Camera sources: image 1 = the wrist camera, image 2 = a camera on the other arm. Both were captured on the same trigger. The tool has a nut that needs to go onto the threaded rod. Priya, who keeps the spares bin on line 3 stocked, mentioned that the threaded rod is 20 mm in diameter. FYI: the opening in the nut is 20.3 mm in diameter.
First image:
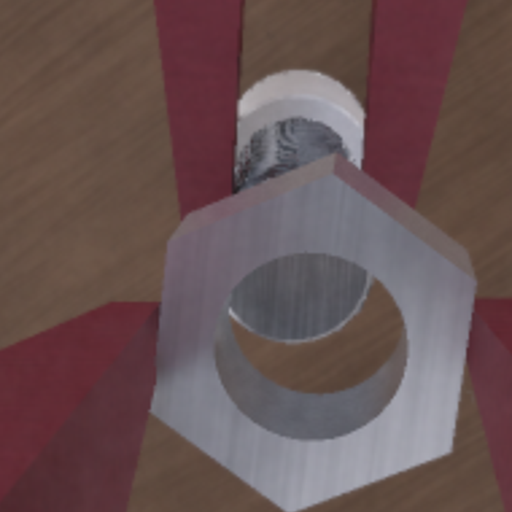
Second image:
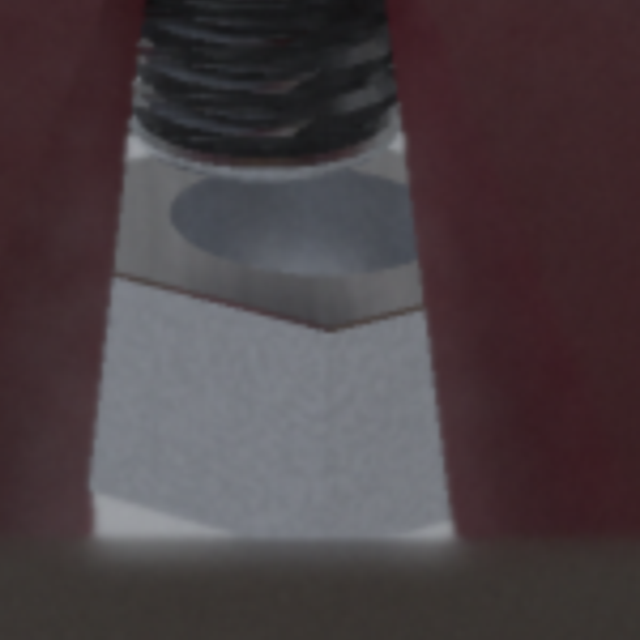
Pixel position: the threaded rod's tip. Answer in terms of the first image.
(292, 267)

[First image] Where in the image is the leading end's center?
(316, 309)

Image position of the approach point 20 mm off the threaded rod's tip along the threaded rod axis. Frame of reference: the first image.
(290, 309)

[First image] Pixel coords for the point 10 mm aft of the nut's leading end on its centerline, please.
(313, 331)

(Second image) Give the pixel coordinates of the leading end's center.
(308, 216)

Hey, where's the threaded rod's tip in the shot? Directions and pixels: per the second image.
(265, 130)

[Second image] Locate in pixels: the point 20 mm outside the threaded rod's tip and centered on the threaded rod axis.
(266, 387)

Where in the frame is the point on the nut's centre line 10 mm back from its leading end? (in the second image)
(302, 342)

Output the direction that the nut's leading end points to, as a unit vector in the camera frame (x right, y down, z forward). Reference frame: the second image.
[0.03, -0.96, -0.27]

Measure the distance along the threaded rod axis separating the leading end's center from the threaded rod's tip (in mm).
8

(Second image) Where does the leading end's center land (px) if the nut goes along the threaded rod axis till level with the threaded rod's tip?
(308, 115)

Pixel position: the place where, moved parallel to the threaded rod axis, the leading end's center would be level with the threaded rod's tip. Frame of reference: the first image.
(316, 293)

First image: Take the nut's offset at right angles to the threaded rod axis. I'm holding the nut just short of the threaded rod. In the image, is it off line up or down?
down

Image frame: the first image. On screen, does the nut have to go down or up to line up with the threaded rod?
Up

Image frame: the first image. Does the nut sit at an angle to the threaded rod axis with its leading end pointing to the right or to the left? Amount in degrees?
3 degrees right

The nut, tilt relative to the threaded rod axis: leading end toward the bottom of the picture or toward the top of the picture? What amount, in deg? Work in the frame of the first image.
1 degree down
